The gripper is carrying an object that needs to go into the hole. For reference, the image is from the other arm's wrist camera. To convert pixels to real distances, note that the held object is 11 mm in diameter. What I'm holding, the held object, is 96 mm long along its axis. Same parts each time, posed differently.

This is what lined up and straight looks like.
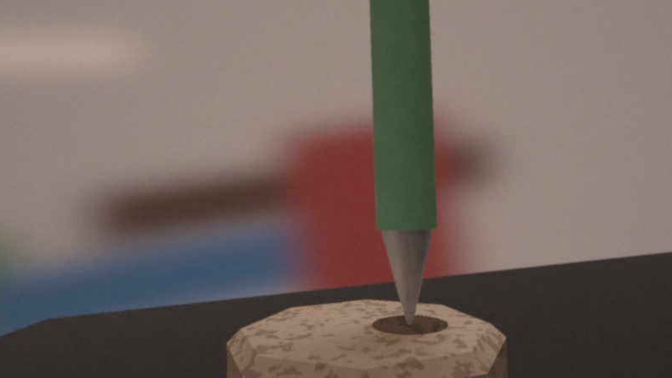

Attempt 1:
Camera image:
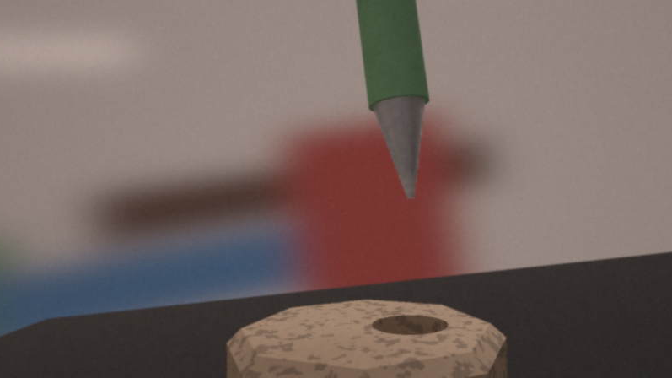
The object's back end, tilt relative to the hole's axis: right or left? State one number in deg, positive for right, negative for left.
-5
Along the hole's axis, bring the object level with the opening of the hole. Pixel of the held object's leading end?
[415, 329]
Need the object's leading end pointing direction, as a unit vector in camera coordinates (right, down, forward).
[0.11, 0.98, -0.16]

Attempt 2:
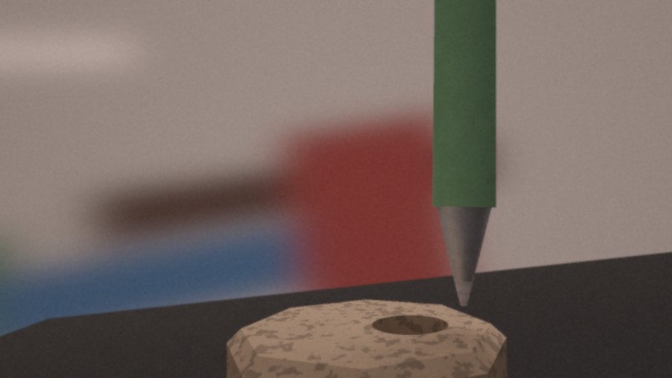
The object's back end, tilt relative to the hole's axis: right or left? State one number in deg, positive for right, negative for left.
3
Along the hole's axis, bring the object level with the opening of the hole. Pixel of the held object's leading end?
[464, 327]
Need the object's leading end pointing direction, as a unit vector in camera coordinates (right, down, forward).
[-0.02, 1.00, -0.08]

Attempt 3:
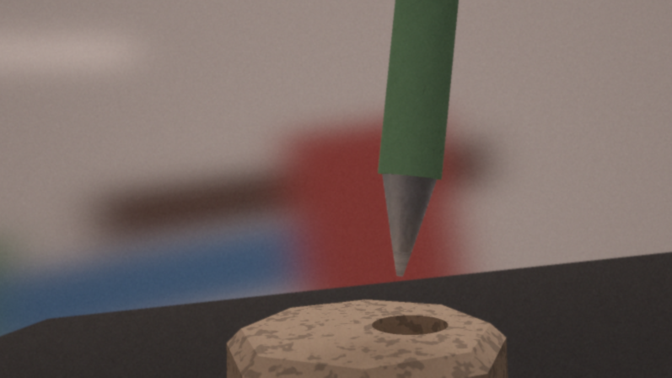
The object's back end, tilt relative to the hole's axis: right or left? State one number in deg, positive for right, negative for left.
7
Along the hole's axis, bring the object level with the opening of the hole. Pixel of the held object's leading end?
[401, 331]
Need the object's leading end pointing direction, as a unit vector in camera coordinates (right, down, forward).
[-0.10, 0.99, -0.04]

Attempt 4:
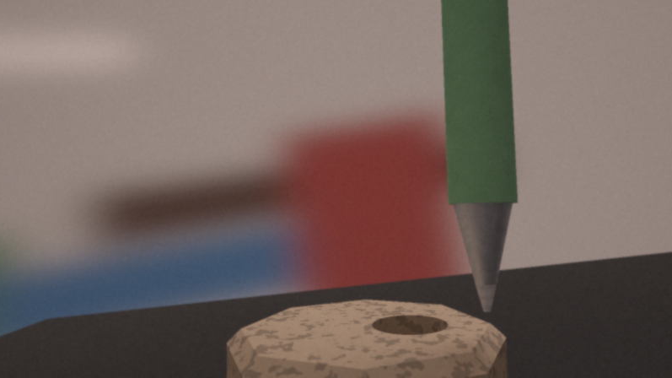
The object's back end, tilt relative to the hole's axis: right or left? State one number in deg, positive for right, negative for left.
0
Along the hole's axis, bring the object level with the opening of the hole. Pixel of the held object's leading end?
[488, 340]
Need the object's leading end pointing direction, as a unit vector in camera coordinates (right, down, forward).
[0.01, 0.99, -0.11]

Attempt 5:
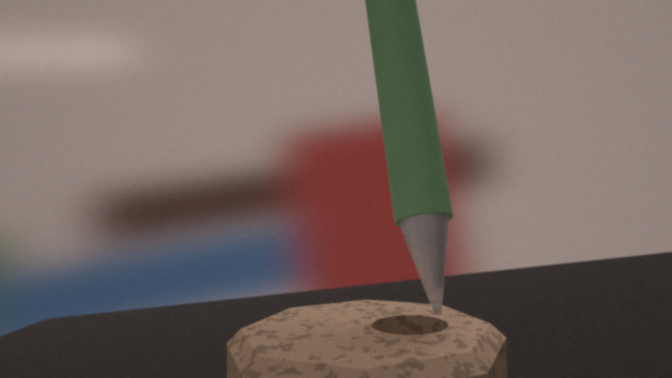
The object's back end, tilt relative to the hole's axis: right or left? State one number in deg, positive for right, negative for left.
-6
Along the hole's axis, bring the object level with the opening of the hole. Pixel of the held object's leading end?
[438, 326]
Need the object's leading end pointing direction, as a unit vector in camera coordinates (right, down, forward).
[0.10, 0.93, -0.35]

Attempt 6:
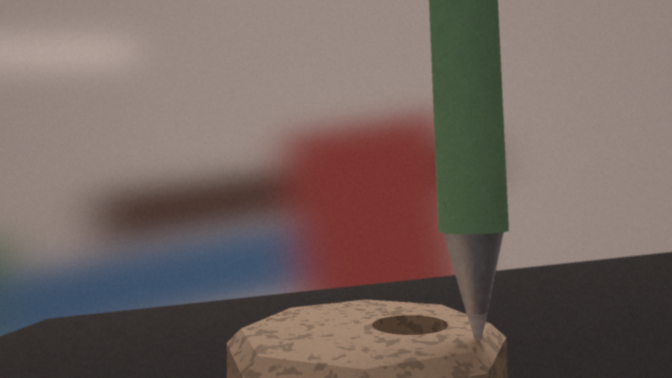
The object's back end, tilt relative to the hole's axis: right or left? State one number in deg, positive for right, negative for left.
0
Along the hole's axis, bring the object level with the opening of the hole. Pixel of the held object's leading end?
[478, 340]
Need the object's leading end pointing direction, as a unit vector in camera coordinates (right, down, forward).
[0.03, 1.00, -0.05]

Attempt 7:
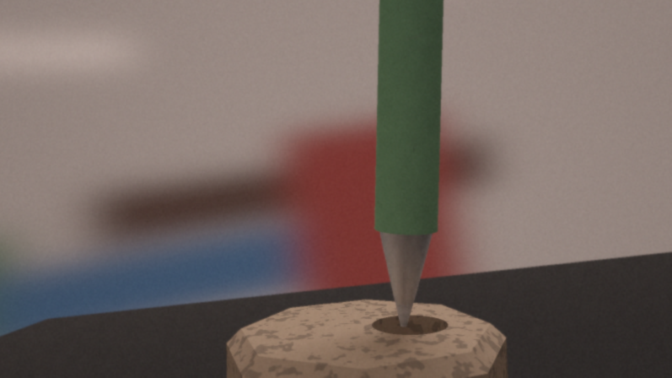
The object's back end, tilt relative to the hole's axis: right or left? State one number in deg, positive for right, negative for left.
3
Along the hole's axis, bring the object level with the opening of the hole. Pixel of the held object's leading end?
[403, 327]
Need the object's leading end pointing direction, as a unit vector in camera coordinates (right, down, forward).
[-0.02, 1.00, 0.04]
